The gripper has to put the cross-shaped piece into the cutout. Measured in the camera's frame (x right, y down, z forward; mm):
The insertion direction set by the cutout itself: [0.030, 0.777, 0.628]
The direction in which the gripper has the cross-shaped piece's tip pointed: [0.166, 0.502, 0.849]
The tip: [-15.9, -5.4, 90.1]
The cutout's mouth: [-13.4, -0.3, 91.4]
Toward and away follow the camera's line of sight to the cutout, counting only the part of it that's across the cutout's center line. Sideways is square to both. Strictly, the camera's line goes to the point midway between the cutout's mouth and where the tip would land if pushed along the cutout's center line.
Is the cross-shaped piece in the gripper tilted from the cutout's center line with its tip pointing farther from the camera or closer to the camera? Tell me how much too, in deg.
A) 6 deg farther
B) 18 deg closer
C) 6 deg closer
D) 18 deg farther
D
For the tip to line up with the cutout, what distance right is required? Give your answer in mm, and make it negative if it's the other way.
1.8
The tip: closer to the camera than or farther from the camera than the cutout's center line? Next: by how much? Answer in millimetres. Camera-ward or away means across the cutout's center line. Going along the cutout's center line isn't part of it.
farther, 2.7 mm
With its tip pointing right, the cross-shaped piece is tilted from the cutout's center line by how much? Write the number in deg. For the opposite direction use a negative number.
12
